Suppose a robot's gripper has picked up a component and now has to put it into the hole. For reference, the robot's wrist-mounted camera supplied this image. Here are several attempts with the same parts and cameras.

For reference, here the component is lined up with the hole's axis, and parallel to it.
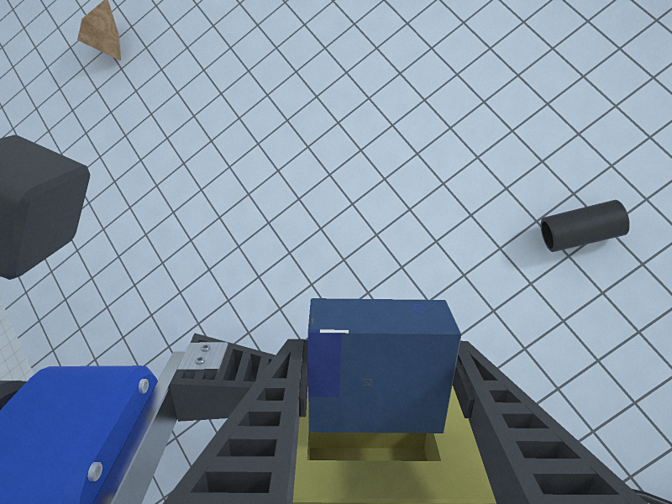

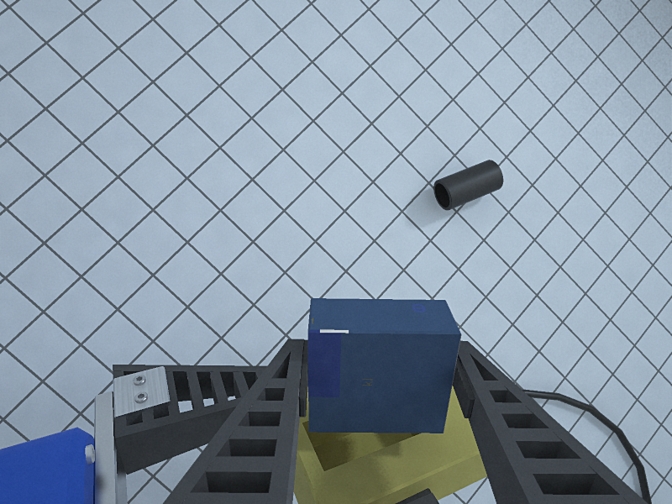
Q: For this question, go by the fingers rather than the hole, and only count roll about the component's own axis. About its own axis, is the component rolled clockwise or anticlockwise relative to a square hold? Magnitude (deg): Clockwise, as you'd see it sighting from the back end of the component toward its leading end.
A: 0°
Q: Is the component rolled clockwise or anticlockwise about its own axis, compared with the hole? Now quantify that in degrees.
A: Clockwise, 25°
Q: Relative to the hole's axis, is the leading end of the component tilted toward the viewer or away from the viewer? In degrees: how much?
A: Toward, 4°
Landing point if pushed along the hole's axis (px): [369, 431]

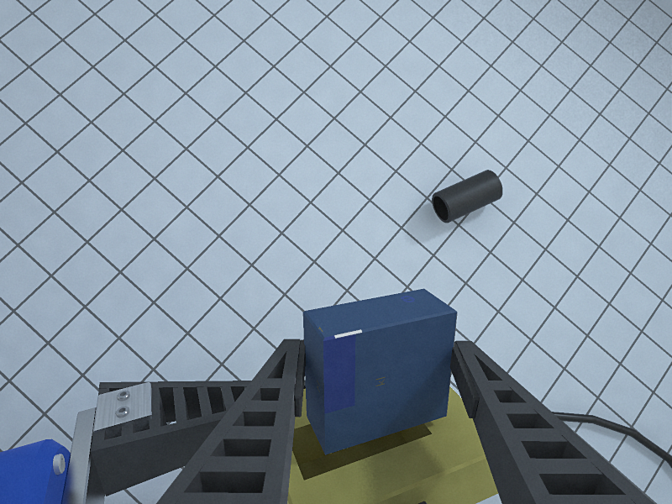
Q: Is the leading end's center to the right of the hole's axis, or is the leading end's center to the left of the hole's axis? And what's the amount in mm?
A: Right, 5.2 mm
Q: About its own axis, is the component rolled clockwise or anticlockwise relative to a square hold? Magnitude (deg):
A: Anticlockwise, 21°
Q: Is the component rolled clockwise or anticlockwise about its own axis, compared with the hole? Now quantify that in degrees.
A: Clockwise, 1°
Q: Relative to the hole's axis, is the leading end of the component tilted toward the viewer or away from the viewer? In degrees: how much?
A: Toward, 4°
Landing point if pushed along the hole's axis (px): [376, 424]

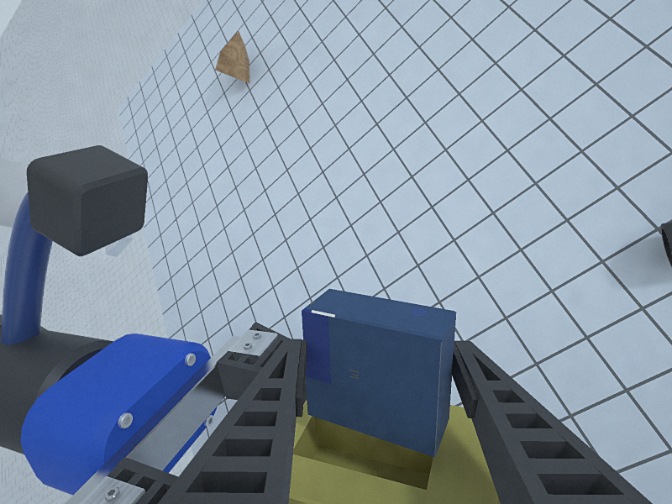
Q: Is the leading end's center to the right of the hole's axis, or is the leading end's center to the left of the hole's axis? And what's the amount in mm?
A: Right, 4.9 mm
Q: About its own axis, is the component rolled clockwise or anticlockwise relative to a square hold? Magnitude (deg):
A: Clockwise, 28°
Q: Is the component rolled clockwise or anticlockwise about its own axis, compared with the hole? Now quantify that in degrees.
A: Clockwise, 6°
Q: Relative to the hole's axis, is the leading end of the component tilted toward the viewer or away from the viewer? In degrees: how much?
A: Toward, 5°
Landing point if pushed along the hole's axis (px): [378, 434]

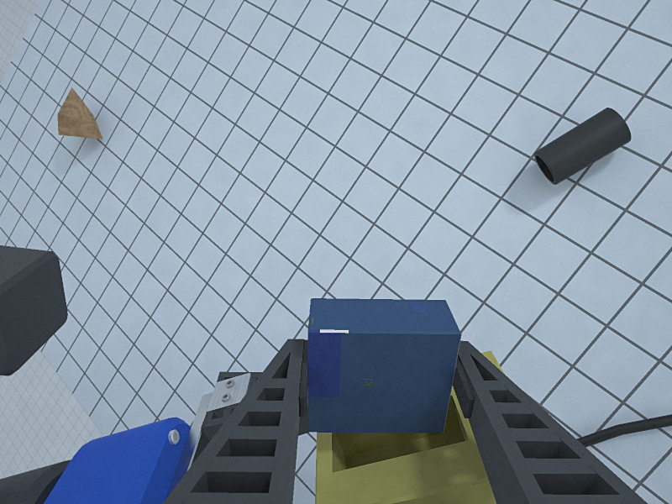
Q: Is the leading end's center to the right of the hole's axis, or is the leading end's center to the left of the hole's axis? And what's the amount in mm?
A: Left, 4.1 mm
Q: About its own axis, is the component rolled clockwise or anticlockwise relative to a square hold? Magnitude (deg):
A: 0°
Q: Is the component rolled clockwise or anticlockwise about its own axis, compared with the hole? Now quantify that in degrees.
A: Clockwise, 1°
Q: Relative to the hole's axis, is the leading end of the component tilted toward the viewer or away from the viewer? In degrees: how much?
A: Away, 3°
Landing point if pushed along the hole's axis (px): [379, 426]

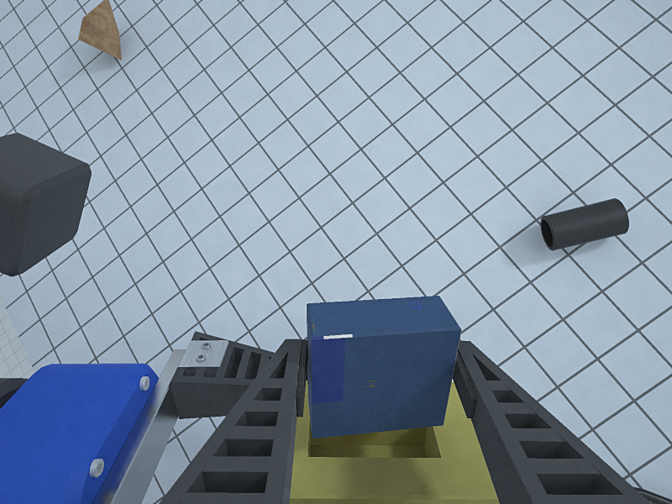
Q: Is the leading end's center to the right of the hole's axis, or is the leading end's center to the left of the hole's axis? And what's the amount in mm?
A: Left, 0.2 mm
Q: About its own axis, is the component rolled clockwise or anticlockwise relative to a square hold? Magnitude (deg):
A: Anticlockwise, 7°
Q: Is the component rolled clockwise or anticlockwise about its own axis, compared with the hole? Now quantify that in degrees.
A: Anticlockwise, 7°
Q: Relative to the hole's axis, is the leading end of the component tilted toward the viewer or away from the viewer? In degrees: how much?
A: Away, 1°
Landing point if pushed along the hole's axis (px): [371, 434]

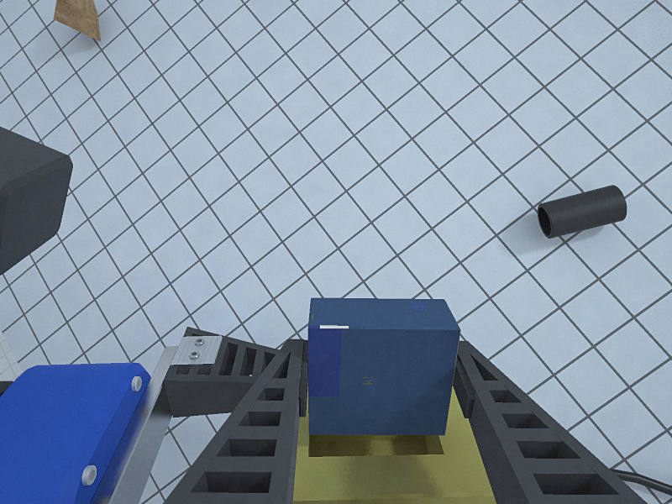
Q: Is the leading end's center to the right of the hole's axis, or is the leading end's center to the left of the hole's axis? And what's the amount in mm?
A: Left, 0.1 mm
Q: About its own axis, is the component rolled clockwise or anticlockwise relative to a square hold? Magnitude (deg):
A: 0°
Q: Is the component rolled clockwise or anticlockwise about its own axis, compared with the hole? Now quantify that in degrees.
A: Clockwise, 2°
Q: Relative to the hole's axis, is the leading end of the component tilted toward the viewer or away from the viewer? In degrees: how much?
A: Toward, 6°
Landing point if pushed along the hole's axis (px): [372, 432]

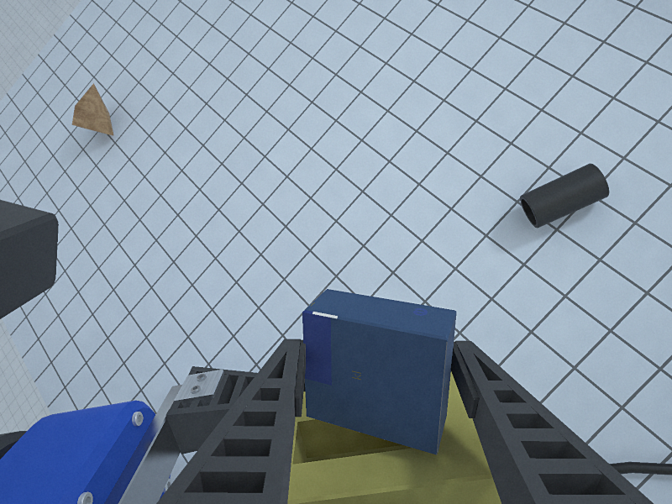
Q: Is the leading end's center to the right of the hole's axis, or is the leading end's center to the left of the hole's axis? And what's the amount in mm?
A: Right, 6.1 mm
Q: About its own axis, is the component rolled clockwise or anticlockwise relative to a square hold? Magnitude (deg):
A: Clockwise, 23°
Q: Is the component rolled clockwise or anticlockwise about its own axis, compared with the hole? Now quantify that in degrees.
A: Clockwise, 23°
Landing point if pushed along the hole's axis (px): [378, 432]
